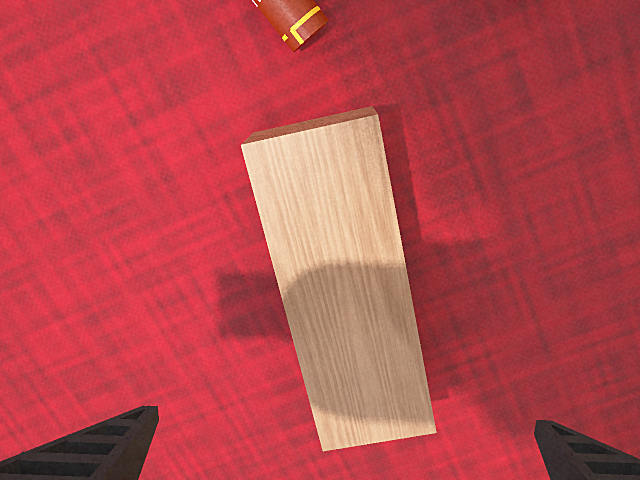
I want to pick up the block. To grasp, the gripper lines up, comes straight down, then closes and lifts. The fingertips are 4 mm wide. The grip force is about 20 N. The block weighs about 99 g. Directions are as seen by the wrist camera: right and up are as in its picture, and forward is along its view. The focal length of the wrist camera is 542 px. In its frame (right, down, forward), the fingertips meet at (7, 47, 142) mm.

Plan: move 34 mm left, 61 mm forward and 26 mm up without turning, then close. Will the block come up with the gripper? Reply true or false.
false

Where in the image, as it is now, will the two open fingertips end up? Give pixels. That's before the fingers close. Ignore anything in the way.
(116, 293) and (378, 302)

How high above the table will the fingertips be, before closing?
21 mm
